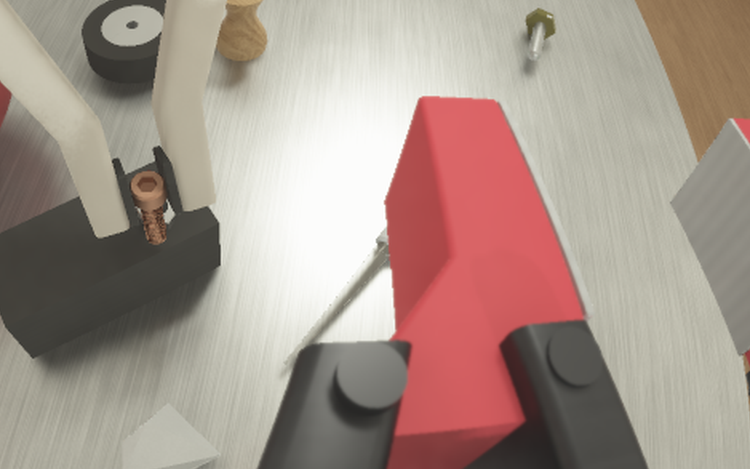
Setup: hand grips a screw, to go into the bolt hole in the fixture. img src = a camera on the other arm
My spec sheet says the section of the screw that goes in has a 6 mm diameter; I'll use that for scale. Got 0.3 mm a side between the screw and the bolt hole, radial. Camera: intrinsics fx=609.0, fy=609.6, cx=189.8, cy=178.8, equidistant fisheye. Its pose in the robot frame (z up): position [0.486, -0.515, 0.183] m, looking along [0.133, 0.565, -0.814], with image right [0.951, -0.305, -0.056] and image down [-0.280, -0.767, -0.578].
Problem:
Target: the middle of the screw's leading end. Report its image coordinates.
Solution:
(156, 235)
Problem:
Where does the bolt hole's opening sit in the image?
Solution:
(157, 206)
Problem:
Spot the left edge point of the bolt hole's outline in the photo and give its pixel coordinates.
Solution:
(146, 208)
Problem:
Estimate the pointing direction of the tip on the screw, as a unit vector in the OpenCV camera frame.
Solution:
[0.05, 0.58, 0.81]
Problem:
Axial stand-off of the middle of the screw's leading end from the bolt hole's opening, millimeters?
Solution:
1 mm
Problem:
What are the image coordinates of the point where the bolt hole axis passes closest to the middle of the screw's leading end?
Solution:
(157, 204)
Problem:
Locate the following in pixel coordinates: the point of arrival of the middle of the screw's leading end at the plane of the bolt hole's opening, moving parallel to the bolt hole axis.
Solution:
(157, 238)
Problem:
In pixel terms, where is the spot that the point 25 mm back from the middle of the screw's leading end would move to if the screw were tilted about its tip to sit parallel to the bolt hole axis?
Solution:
(146, 186)
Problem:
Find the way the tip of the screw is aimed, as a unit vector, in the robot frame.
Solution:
[-0.01, 0.00, -1.00]
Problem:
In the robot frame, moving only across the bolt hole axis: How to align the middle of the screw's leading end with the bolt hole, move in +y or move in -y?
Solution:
+y
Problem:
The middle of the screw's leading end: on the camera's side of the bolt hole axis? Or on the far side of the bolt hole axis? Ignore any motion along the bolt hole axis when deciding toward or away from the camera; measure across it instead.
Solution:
camera's side
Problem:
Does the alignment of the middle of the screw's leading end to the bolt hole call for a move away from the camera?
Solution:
yes
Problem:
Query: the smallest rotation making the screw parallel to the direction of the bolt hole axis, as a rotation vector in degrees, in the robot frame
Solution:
[0, -1, 0]
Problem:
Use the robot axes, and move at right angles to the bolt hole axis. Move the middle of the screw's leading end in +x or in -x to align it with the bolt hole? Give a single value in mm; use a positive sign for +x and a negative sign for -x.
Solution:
3
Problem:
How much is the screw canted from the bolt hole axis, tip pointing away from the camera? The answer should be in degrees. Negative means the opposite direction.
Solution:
0
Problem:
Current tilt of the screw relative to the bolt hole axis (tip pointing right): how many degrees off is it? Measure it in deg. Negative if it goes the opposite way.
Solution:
-1
